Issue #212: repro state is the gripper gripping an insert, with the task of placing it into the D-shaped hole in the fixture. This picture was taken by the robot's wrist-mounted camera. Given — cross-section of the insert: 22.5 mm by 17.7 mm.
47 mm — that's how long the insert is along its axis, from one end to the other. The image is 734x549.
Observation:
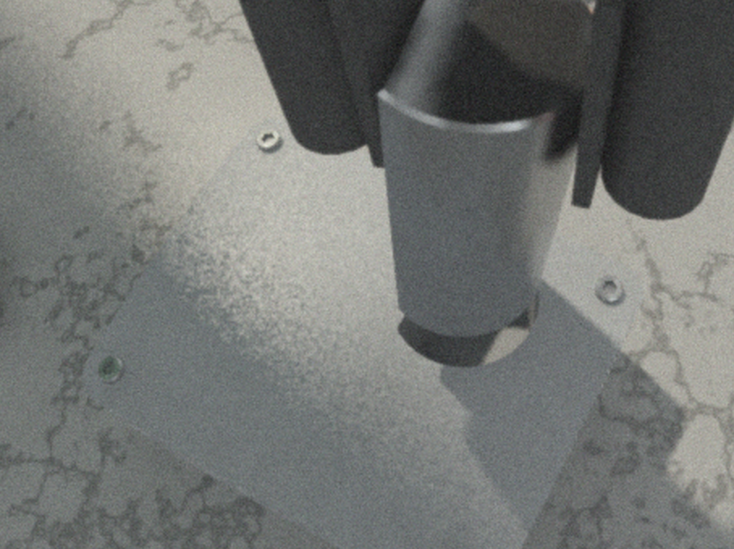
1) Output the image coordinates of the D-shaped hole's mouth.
(464, 297)

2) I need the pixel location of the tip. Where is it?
(462, 264)

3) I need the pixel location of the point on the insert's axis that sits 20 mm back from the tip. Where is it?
(467, 187)

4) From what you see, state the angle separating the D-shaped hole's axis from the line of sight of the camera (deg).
25

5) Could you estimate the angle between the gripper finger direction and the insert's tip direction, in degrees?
6

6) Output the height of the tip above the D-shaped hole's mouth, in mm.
11.3

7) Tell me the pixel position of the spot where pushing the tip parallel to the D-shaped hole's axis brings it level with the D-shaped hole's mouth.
(463, 298)

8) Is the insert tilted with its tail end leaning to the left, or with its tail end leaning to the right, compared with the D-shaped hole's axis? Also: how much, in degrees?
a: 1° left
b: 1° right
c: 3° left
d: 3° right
d

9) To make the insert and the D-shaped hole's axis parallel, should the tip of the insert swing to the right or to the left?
right

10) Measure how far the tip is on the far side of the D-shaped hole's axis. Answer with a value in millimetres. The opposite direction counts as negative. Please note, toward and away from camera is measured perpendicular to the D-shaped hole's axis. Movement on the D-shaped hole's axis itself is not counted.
-0.2

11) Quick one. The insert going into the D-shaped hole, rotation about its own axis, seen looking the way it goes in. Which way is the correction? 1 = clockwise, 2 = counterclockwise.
1

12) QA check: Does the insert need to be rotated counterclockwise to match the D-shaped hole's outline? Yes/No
No
